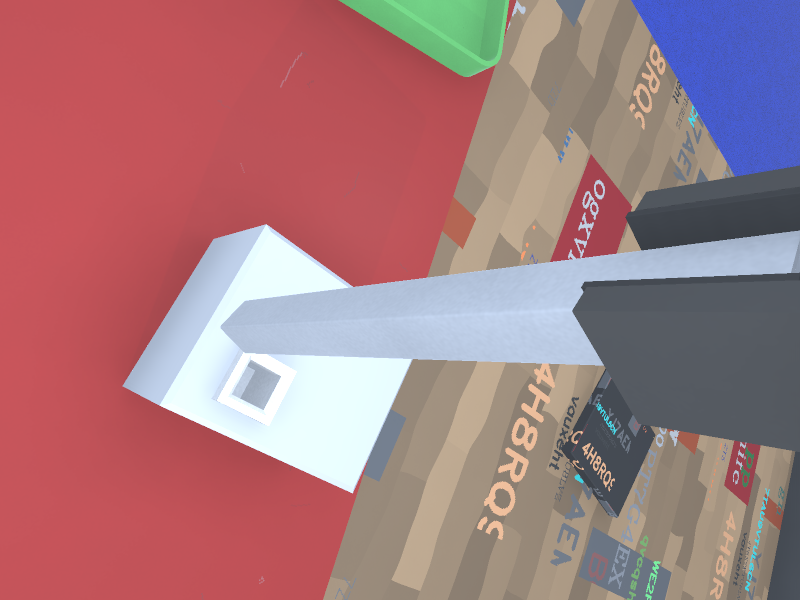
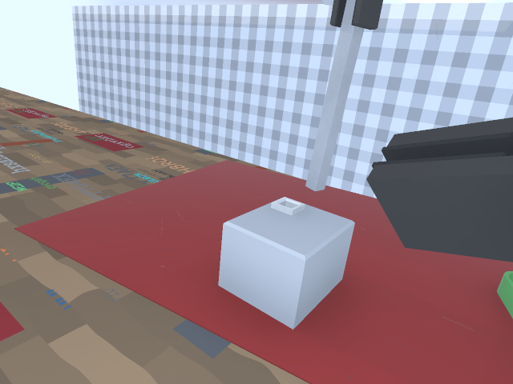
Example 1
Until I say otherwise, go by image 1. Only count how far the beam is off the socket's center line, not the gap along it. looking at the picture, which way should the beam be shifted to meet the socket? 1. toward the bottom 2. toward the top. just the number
1
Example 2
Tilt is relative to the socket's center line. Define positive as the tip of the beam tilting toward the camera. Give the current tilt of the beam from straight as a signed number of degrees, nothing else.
3
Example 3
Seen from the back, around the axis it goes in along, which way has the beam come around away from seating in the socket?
Clockwise
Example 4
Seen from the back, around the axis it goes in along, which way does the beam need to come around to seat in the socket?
Counterclockwise
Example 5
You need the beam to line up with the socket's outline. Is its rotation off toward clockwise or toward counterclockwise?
It's off toward clockwise.
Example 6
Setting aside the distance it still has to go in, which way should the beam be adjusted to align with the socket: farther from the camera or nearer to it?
Farther
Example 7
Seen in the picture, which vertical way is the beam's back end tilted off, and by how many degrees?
Up, 3°
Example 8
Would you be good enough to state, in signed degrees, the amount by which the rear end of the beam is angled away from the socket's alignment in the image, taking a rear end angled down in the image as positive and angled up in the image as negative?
-3°
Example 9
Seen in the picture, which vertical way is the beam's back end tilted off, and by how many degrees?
Up, 3°
